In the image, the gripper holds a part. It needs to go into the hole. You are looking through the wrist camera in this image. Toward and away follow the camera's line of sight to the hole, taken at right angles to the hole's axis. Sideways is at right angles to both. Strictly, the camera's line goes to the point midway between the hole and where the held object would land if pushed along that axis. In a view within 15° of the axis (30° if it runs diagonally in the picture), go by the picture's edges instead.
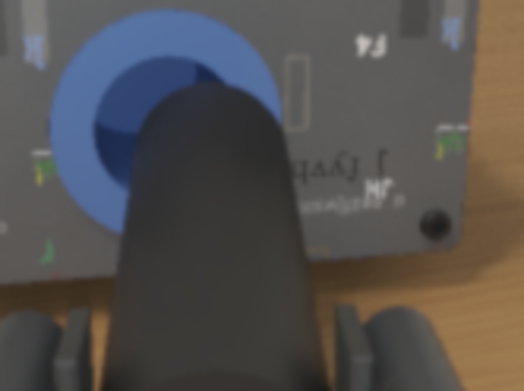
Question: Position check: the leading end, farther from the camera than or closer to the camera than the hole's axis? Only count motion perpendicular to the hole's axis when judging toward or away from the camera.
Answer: farther

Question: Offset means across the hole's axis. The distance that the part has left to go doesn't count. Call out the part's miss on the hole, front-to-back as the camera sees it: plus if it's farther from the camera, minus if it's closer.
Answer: +3.6 mm

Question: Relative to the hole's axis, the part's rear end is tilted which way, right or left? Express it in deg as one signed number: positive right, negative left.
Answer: -9

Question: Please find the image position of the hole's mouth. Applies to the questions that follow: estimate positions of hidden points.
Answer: [167, 130]

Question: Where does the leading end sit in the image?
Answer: [211, 158]

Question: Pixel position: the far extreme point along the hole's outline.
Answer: [204, 190]

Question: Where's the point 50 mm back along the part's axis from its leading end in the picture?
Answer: [213, 278]

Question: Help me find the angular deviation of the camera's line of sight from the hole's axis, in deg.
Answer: 18 degrees

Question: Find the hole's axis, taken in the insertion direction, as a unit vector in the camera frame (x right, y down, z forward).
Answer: [-0.21, -0.45, 0.87]

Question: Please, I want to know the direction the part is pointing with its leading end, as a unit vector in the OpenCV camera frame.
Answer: [-0.03, -0.46, 0.89]

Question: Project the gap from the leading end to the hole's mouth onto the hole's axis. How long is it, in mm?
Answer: 12.0 mm

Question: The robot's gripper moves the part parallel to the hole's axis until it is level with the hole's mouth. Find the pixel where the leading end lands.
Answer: [197, 136]
